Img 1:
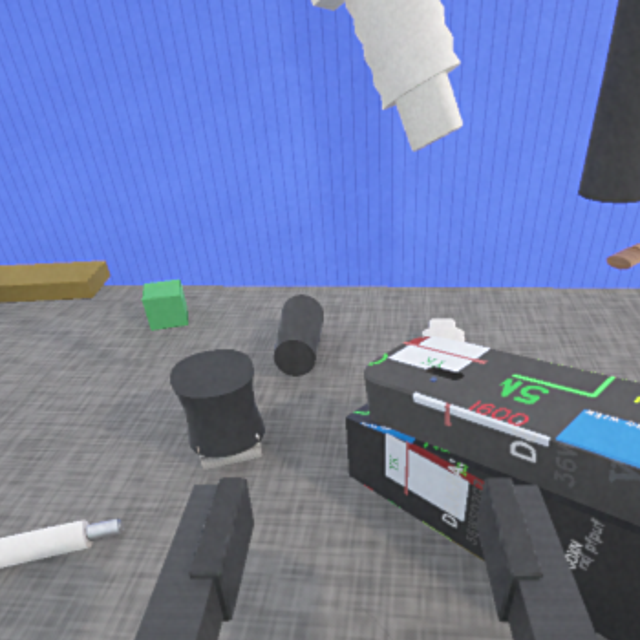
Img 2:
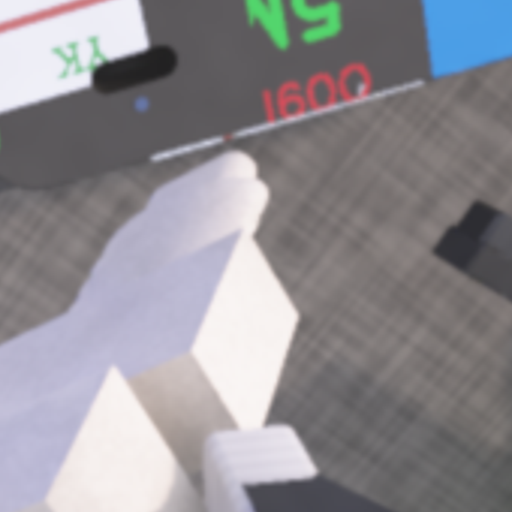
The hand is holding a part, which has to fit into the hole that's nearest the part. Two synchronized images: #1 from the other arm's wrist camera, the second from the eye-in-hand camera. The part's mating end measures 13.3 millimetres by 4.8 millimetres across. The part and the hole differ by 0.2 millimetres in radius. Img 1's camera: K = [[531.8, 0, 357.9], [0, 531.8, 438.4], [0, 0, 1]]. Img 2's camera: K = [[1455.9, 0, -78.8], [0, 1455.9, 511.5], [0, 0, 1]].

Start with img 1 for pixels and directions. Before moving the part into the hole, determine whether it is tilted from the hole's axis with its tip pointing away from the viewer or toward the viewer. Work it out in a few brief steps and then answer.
If it were straight, the part would be seen about 85° from end-on
It's seen about 95° from end-on
Its tail end leans 95 - 85 = 10° away from the viewer, so its tip points toward the viewer
So: Toward

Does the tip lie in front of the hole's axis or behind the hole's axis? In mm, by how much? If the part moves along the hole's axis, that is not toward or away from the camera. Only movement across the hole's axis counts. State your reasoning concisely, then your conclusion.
Img 1: tip at (437, 139), hole at (444, 372)
Img 2: tip at (203, 186), hole at (133, 69)
Let g be the gap along the axis, d the offset away from img 1's camera, and s the offset to the right in img 1
s ≈ 1.0 mm
In img 1 it looks 55.8 mm out along the axis: 0.89 g + 0.46 d = 55.8
In img 2 it looks 15.4 mm out along the axis: 0.23 g - 0.88 d - 0.41 s = 15.4
Solving: g = 63.4 mm, d = -1.4 mm
So: In front, 1.4 mm

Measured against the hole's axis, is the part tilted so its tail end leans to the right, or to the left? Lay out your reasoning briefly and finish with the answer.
Tip at (437, 139)
20 mm back along its center line: (406, 48)
If it were straight, that would be at (432, 36)
The difference has a component of 26.9 px to the left
At about 4.54 px/mm, that's 26.9 / 4.54 = 5.9 mm
Its tail end leans asin(5.9 / 20) = 17° that way, so its tip points to the right
So: Left

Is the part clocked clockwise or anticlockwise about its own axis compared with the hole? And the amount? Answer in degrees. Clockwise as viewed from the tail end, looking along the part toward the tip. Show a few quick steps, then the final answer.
Across its tip, its midline runs from (414, 151) to (460, 126)
Matched to the hole, that would run from (418, 150) to (457, 127)
So it's rolled about 18° anticlockwise
So: Anticlockwise, 18°

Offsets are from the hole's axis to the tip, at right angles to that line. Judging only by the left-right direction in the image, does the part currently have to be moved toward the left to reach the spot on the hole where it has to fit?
Yes

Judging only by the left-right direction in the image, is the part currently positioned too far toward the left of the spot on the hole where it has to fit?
No
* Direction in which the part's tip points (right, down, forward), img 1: [0.40, 0.86, 0.32]
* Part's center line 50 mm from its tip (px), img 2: (91, 408)
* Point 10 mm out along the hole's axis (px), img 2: (140, 84)
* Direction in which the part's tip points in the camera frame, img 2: [0.35, -0.56, 0.75]
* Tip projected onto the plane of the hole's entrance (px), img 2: (144, 68)
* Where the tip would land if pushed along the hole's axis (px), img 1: (447, 374)

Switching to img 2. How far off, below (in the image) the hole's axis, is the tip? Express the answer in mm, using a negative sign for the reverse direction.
-0.1

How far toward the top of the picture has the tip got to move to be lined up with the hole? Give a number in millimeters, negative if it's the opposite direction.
-0.1
